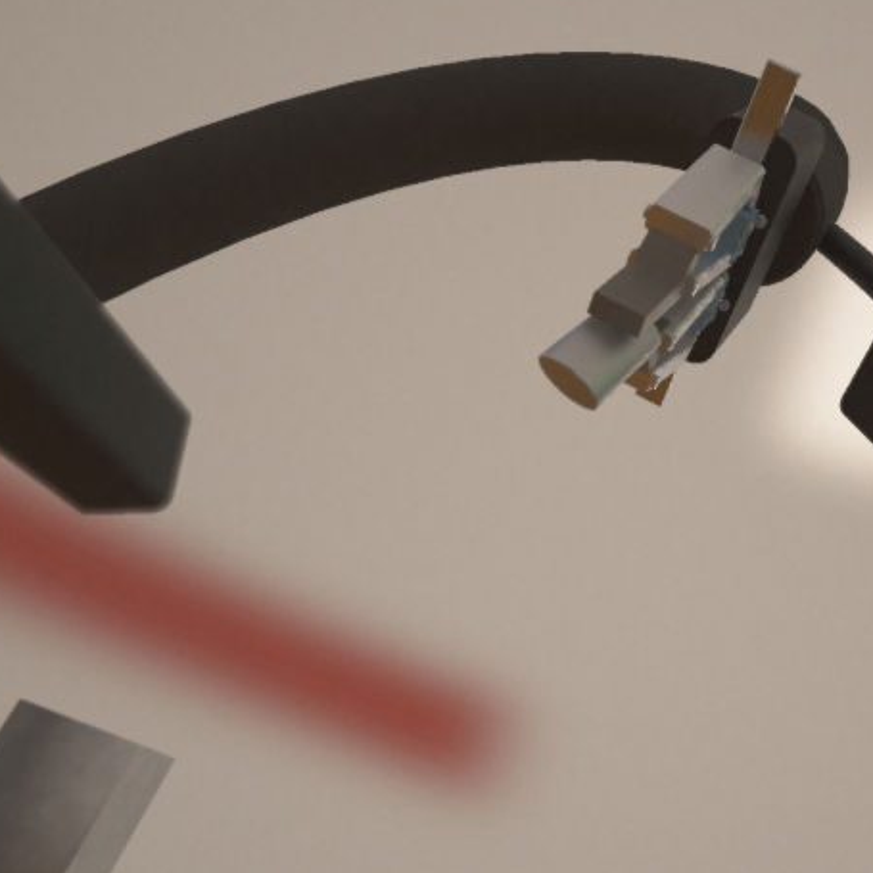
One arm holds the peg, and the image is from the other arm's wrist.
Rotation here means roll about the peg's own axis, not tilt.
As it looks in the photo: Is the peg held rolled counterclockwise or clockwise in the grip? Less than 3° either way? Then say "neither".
clockwise
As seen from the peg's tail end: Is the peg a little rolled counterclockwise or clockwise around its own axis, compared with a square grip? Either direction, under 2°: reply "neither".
counterclockwise
